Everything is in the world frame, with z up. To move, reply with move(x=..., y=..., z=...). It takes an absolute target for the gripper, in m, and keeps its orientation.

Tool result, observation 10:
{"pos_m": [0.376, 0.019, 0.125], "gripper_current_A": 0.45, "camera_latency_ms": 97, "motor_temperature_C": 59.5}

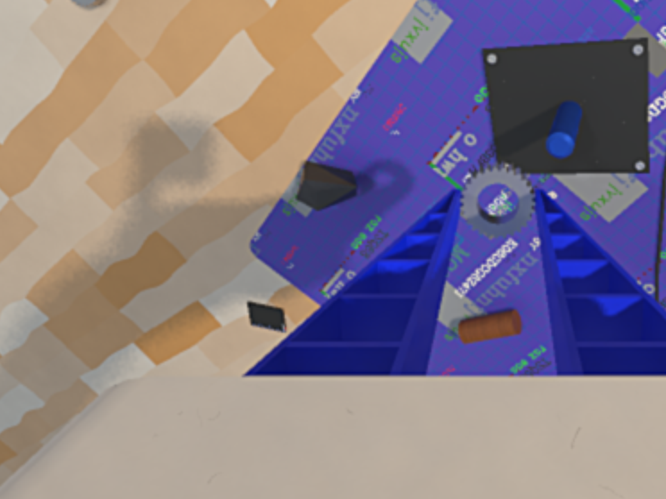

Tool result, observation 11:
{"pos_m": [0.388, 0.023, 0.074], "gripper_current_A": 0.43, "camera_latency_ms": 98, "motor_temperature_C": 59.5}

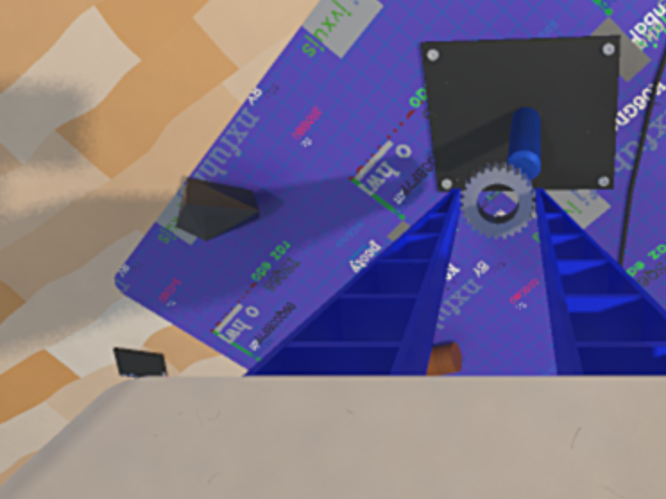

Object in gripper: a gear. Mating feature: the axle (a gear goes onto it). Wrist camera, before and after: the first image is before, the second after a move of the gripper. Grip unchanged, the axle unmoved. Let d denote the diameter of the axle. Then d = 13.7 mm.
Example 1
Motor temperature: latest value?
59.5 C

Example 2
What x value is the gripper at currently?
0.388 m
